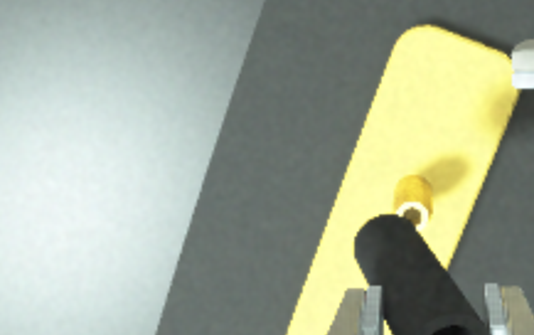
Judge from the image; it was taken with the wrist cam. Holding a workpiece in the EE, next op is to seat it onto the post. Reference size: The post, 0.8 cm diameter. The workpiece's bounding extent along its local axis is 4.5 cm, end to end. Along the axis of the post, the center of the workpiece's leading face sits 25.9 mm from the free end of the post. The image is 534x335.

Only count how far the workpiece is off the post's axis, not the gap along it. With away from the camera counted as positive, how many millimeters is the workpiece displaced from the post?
-2.2 mm
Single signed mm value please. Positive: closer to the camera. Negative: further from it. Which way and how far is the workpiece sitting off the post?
2.2
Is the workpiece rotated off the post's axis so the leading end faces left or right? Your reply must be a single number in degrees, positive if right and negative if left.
-13
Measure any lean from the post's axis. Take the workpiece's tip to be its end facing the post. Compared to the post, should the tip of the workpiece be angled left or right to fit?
Right.
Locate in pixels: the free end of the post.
(412, 217)
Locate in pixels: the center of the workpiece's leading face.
(386, 246)
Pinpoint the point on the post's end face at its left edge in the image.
(396, 216)
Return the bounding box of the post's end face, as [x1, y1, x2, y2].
[395, 201, 428, 232]
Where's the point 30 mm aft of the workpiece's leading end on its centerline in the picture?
(426, 312)
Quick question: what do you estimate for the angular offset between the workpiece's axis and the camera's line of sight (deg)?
22 deg
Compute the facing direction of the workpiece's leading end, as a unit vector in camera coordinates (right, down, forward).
[-0.21, -0.39, 0.89]
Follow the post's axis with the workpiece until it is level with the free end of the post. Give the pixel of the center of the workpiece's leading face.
(391, 204)
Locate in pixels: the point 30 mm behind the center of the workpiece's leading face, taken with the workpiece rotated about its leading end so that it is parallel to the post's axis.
(379, 310)
